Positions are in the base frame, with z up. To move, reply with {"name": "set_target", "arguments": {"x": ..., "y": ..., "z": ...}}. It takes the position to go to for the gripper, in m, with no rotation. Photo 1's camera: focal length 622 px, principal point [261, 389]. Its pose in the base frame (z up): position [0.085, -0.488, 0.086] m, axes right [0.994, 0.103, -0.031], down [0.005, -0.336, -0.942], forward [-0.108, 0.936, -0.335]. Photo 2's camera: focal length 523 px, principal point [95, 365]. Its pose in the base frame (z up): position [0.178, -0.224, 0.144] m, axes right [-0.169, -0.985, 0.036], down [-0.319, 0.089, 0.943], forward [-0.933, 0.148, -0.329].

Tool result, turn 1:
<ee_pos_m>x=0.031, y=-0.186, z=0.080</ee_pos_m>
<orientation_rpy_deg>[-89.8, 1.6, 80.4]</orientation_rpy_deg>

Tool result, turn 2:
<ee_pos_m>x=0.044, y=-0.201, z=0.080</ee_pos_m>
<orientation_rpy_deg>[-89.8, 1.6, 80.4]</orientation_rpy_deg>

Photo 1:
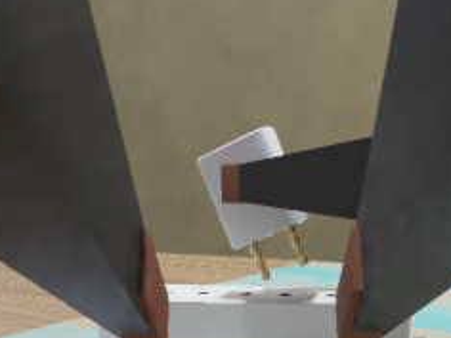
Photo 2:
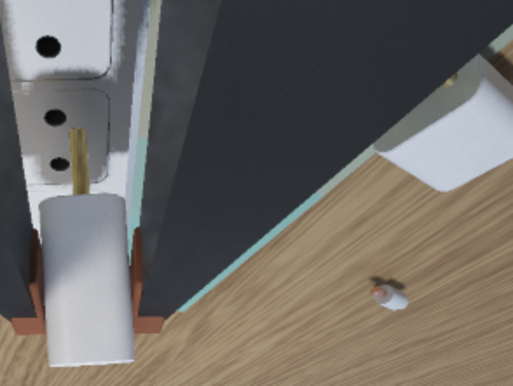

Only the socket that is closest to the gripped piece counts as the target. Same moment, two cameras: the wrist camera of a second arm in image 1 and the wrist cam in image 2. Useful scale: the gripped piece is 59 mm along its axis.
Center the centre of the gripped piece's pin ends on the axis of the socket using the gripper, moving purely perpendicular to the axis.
{"name": "set_target", "arguments": {"x": 0.034, "y": -0.193, "z": 0.080}}
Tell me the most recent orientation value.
[-89.8, 1.6, 80.4]
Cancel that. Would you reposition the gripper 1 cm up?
{"name": "set_target", "arguments": {"x": 0.044, "y": -0.201, "z": 0.090}}
